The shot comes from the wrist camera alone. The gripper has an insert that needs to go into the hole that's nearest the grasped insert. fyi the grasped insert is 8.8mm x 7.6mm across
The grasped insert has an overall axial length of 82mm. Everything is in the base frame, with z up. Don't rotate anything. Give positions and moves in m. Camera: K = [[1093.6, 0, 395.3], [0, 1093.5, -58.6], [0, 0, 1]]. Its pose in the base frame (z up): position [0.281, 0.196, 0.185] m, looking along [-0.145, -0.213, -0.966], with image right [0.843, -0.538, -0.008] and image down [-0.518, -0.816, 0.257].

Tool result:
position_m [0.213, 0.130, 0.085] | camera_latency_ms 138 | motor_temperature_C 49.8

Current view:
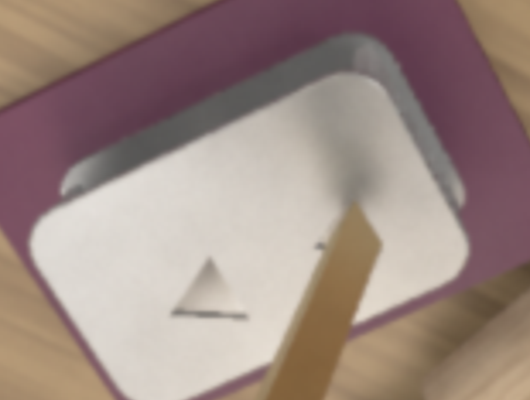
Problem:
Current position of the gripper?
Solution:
[0.213, 0.130, 0.085]

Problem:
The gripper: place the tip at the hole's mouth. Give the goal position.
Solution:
[0.209, 0.127, 0.080]
